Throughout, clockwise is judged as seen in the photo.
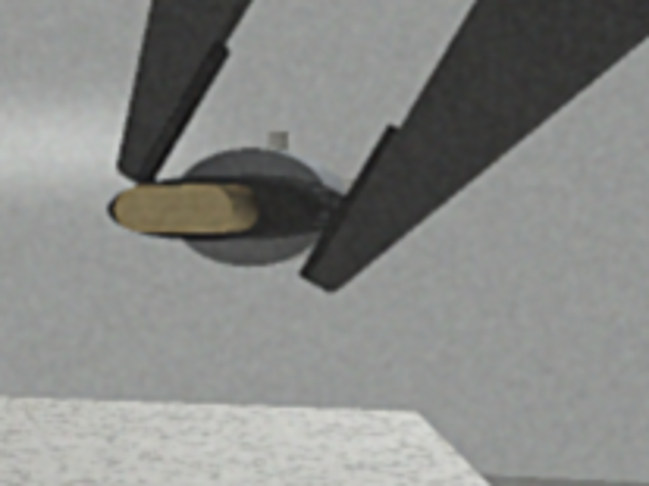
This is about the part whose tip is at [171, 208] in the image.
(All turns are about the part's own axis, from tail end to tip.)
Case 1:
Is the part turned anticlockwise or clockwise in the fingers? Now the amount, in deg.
29° anticlockwise

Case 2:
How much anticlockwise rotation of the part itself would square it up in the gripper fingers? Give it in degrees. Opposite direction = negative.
-29
